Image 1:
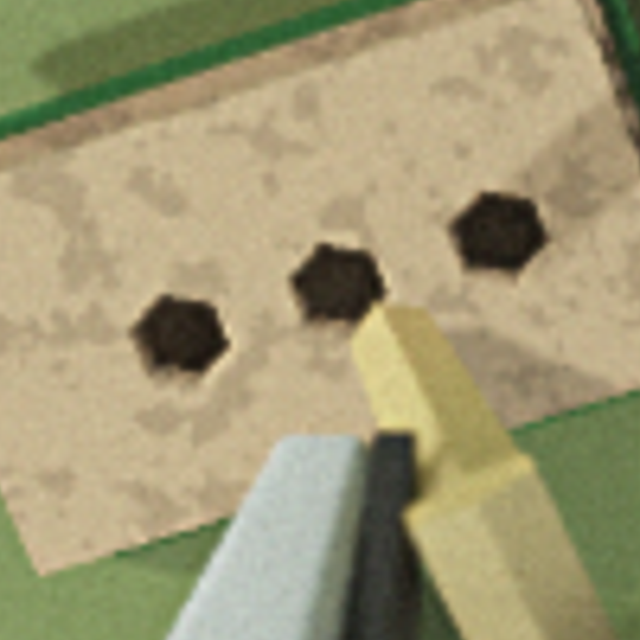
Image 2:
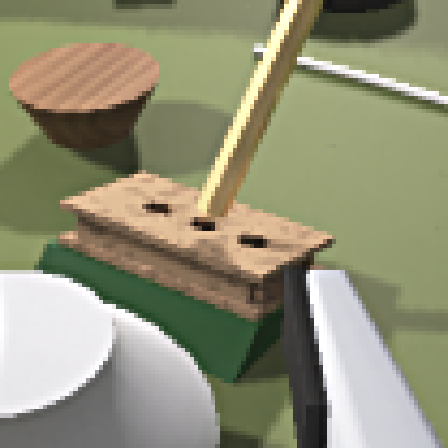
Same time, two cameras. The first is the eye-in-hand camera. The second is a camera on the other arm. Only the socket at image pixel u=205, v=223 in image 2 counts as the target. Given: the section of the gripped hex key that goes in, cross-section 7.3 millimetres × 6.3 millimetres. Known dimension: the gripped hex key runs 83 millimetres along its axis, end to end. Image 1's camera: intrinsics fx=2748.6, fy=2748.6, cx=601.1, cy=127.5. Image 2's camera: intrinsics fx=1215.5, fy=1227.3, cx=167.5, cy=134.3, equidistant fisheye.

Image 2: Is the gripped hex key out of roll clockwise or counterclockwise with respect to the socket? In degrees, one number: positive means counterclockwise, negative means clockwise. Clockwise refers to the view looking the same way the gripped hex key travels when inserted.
5

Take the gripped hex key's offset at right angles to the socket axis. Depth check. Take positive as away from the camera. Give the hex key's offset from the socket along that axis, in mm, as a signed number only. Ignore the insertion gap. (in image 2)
-5.4

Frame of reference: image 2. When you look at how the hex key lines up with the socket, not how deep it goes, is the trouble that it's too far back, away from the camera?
No

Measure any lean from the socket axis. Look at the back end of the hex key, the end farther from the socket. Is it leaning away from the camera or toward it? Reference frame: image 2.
Away

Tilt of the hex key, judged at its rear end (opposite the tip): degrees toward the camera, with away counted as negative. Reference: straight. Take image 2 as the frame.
-2°

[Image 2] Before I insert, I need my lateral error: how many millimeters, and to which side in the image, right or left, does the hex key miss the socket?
0.9 mm, right

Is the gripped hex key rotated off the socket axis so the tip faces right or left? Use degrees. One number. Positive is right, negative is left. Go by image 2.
-17
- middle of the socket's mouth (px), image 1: [340, 289]
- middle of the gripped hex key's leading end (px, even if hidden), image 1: [397, 345]
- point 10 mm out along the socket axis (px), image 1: [324, 339]
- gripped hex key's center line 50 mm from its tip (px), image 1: [451, 456]
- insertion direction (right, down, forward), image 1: [0.02, -0.31, 0.95]
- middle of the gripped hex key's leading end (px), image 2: [210, 213]
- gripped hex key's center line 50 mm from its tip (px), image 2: [301, 10]
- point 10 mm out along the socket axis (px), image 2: [210, 183]
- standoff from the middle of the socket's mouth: 4.8 mm
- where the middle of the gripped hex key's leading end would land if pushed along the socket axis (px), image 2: [208, 233]
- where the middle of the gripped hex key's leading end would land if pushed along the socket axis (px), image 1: [403, 321]

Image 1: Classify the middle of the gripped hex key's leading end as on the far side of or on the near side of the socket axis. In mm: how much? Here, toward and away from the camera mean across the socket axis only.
far side, 1.2 mm
